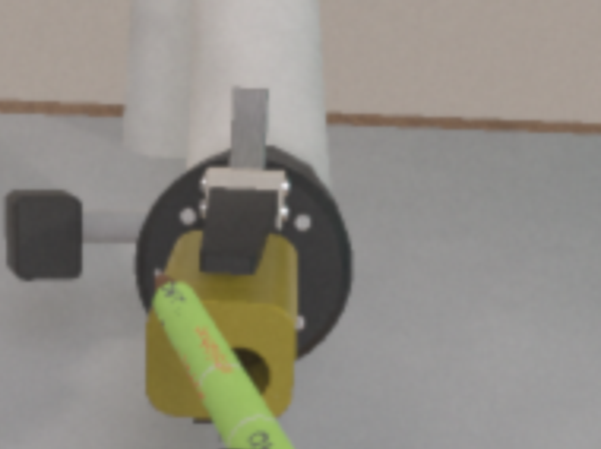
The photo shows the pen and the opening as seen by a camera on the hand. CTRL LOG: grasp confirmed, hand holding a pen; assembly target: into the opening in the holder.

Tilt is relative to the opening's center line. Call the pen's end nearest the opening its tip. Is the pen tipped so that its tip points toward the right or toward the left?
Its tip points toward the left.
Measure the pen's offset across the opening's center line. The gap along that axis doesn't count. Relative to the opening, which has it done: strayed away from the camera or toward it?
toward
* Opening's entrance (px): [239, 377]
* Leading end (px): [156, 271]
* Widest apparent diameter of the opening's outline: 61 px
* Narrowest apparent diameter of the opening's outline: 56 px
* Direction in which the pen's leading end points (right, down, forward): [-0.28, -0.38, 0.88]
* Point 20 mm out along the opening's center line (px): [234, 411]
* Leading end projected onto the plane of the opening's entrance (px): [170, 236]
